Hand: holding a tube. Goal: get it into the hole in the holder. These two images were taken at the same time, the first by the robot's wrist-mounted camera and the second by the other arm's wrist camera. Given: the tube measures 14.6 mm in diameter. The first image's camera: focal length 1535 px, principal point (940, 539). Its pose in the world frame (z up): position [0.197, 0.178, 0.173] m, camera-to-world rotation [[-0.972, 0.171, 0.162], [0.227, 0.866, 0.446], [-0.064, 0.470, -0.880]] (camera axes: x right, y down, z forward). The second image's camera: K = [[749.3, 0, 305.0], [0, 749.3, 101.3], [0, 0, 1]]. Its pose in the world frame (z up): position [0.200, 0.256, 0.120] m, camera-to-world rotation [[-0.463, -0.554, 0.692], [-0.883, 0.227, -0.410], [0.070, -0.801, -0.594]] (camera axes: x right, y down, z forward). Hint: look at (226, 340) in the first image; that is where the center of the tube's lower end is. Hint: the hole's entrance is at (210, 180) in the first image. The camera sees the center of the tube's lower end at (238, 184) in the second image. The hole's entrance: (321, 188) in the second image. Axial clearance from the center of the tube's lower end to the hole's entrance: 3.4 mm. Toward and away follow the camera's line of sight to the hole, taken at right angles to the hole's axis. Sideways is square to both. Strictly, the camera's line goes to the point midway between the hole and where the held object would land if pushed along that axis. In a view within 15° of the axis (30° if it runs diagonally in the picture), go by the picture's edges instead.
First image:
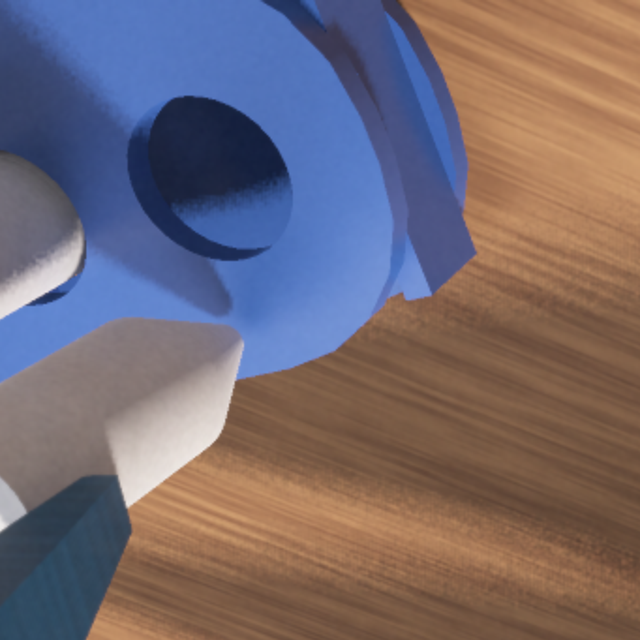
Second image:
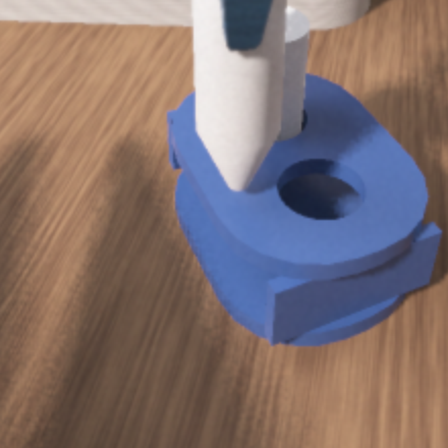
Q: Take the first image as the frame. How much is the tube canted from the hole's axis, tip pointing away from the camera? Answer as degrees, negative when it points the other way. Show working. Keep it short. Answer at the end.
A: Tip at (226, 340)
30 mm back along its center line: (42, 461)
If it were straight, that would be at (64, 463)
The difference has a component of 15.7 px farther from the camera
At about 9.37 px/mm, that's 15.7 / 9.37 = 1.7 mm
Its back end leans asin(1.7 / 30) = 3° that way, so its tip points closer to the camera
So: -3
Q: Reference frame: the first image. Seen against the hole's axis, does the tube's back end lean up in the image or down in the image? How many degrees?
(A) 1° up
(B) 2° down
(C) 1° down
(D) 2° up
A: D
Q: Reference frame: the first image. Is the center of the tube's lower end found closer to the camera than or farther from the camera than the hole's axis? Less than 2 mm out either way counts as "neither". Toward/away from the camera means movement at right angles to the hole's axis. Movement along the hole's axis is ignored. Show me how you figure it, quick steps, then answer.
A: The first image: tip at (226, 340), hole at (210, 180)
The second image: tip at (238, 184), hole at (321, 188)
Let g be the gap along the axis, d the offset away from the first image's camera, and s the offset downward in the first image
s ≈ 13.7 mm
In the first image it looks 8.0 mm out along the axis: 0.53 g + 0.85 d - 0.06 s = 8.0
In the second image it looks -15.1 mm across the axis (right is positive): -0.77 d - 0.64 s = -15.1
Solving: g = 3.5 mm, d = 8.2 mm
So: farther
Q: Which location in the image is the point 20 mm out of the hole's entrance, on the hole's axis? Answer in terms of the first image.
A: (103, 239)
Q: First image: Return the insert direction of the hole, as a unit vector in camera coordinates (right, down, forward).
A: [0.06, -0.47, 0.88]
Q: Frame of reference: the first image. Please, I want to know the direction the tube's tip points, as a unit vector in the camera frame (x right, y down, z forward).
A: [0.13, -0.47, 0.88]
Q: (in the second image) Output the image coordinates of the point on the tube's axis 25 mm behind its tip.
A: (239, 65)
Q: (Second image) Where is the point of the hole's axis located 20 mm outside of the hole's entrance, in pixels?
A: (331, 103)
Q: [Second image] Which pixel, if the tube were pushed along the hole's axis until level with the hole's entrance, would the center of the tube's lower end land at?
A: (238, 197)
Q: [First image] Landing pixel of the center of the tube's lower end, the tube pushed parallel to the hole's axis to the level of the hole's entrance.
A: (241, 329)
